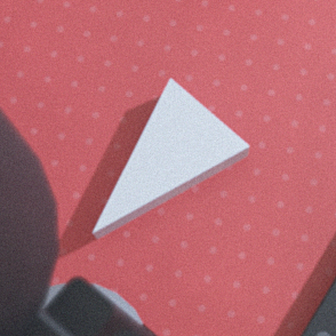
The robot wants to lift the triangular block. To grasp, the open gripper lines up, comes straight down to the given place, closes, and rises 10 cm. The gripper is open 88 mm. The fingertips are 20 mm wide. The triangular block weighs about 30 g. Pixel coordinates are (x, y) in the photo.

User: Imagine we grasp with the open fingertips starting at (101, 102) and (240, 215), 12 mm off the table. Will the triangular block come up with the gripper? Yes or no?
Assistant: Yes
